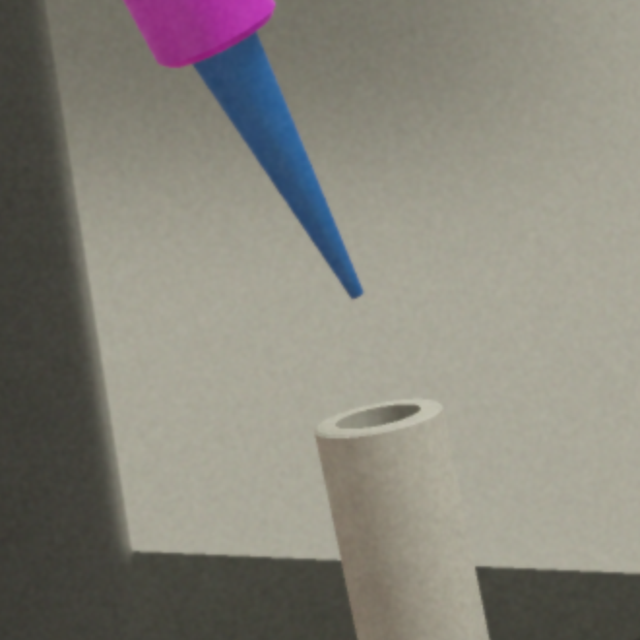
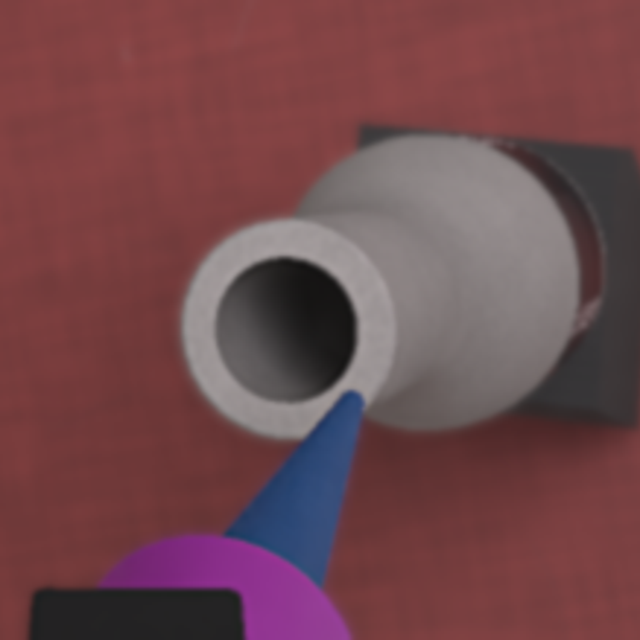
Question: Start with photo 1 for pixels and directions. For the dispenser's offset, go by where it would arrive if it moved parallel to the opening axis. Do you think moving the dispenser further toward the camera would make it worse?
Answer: Yes
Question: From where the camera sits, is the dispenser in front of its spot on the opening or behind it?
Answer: in front
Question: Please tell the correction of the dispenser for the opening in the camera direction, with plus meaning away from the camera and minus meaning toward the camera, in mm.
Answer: +9.2 mm
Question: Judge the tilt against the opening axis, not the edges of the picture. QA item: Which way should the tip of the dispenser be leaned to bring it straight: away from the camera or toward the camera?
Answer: The tip should be leaned 6° toward the camera.
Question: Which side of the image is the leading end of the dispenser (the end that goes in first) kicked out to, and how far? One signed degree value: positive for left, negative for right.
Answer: -16°
